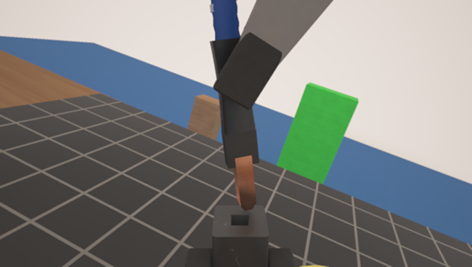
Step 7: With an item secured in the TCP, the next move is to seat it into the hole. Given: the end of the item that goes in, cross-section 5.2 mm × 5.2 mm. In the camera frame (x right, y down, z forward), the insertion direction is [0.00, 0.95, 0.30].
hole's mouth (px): (240, 219)
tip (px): (247, 208)
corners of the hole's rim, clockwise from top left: (231, 214), (248, 214), (249, 225), (230, 225)
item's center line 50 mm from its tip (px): (229, 50)
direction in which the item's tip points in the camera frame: [0.11, 0.95, 0.29]
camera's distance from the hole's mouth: 9.7 cm
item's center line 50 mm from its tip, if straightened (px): (249, 49)
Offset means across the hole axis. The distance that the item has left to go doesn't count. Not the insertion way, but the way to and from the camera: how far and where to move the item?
5 mm closer to the camera
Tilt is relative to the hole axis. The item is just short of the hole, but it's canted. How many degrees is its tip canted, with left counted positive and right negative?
-7°
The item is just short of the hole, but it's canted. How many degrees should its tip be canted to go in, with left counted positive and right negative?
+7°
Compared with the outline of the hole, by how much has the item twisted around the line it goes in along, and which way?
Anticlockwise, 13°.
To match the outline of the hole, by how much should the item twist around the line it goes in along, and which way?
Clockwise, 13°.
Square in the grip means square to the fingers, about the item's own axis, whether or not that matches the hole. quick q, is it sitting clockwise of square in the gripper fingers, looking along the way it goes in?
no
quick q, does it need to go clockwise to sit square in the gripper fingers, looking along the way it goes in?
yes
